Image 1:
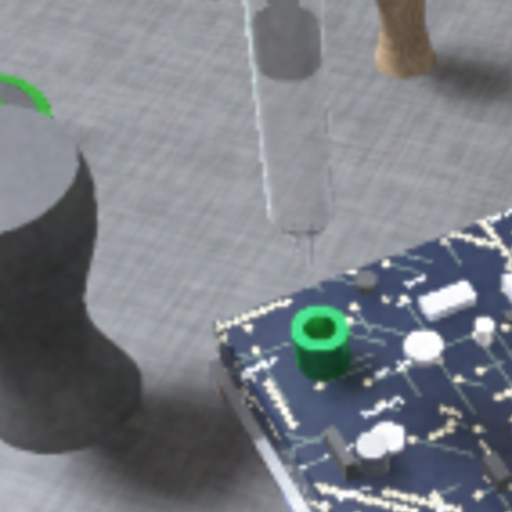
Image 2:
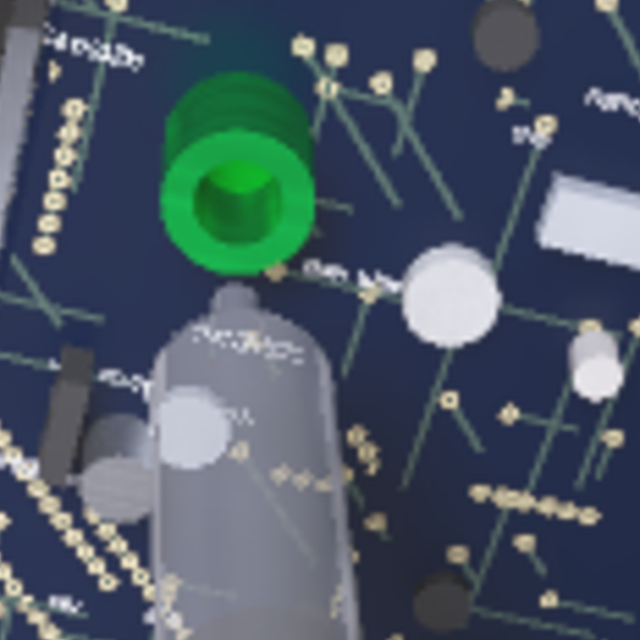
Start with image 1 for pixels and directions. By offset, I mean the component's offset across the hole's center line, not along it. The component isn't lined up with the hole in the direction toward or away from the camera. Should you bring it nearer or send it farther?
Nearer
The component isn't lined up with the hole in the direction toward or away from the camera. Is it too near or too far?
Too far
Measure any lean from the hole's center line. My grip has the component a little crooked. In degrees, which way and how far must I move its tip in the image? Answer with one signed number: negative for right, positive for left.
-2°
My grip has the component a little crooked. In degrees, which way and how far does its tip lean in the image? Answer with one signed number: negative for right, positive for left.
2°
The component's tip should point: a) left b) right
b
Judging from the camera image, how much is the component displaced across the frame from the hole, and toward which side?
1 mm toward the left
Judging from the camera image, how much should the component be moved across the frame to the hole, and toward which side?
1 mm toward the right
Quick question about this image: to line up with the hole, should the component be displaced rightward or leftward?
It should be displaced rightward.
